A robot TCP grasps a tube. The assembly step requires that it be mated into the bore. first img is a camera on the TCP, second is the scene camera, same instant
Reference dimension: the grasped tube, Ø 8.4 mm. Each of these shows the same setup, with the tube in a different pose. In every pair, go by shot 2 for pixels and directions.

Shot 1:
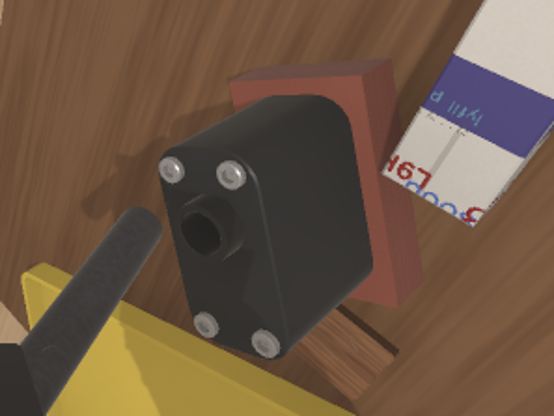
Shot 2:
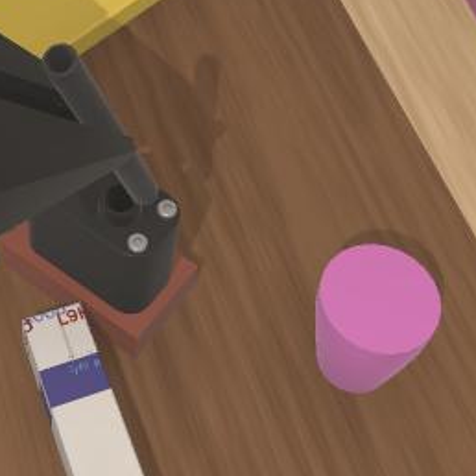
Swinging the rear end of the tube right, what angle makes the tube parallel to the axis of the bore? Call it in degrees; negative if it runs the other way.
14
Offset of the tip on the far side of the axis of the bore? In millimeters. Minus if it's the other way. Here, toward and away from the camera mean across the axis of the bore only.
-11.1
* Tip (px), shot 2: (145, 192)
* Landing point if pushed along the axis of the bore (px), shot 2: (141, 229)
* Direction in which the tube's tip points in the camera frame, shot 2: [0.19, 0.42, 0.89]

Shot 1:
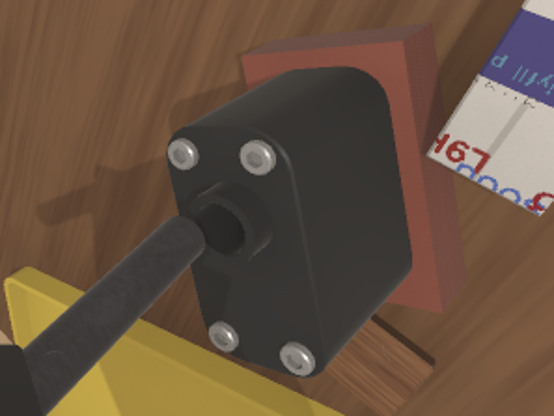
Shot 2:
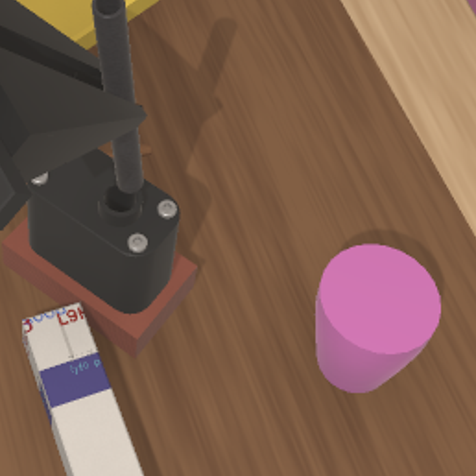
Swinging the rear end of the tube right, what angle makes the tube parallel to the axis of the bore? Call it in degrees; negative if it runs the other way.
6
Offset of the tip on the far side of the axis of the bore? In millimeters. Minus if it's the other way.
2.8
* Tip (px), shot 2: (130, 181)
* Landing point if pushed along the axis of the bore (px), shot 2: (129, 191)
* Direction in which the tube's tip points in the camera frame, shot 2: [0.04, 0.56, 0.83]
